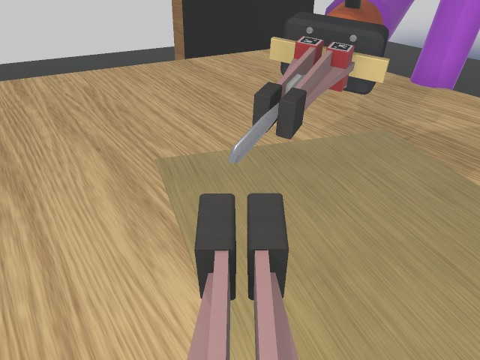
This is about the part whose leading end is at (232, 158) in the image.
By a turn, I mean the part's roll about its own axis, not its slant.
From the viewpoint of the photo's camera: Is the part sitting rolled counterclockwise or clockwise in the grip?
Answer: Clockwise
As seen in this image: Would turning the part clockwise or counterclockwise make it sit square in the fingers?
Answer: Counterclockwise
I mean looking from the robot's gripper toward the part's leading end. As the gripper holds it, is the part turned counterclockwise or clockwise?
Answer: Counterclockwise
